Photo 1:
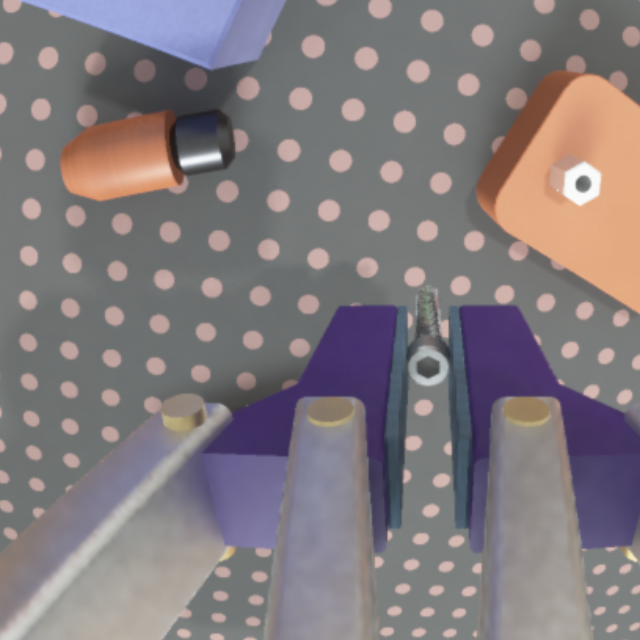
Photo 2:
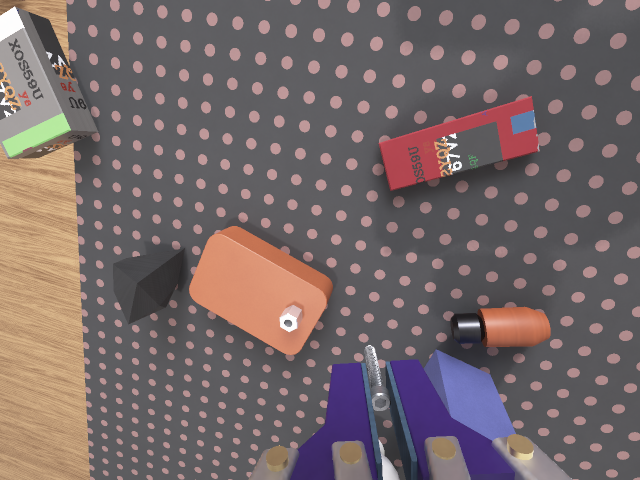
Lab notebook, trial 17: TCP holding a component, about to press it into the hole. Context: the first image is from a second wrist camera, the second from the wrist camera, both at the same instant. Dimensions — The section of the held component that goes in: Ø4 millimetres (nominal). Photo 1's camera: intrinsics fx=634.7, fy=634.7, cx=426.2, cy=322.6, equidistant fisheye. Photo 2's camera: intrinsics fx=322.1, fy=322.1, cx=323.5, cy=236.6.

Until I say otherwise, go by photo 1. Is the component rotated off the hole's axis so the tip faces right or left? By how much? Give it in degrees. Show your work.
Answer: Tip at [428, 295]
20 mm back along its center line: [428, 349]
If it were straight, that would be at [453, 348]
The difference has a component of 25.1 px left
At about 6.94 px/mm, that's 25.1 / 6.94 = 3.6 mm
Its rear end leans asin(3.6 / 20) = 10° that way, so its tip points right
Final answer: right, 10°
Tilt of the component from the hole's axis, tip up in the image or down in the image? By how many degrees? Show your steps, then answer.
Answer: Tip at [428, 295]
20 mm back along its center line: [428, 349]
If it were straight, that would be at [453, 348]
The difference has a component of 0.3 px up in the image
At about 6.27 px/mm, that's 0.3 / 6.27 = 0.0 mm
Its rear end leans asin(0.0 / 20) = 0° that way
Final answer: 0°
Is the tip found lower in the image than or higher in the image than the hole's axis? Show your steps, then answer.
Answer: Tip at [428, 295], hole at [583, 184]
Gap along the axis ≈ 34.7 mm
Pushed straight in, it lands at [399, 236]
Its miss has a component of 46.5 px down in the image
Scale that way ≈ 4.3 px/mm
Offset = 46.5 / 4.3 = 10.8 mm
Final answer: lower
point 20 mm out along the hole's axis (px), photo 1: [622, 205]
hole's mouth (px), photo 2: [288, 323]
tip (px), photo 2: [369, 349]
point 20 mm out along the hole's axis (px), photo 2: [274, 346]
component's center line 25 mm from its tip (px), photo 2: [380, 402]
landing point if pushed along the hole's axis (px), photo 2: [374, 305]
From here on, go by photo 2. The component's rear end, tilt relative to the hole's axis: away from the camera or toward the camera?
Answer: toward
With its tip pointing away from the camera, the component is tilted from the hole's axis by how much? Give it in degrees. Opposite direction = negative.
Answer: +4
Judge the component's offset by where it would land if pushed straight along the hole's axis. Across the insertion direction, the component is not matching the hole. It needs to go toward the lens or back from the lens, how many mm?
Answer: Back from the lens, 26.3 mm.
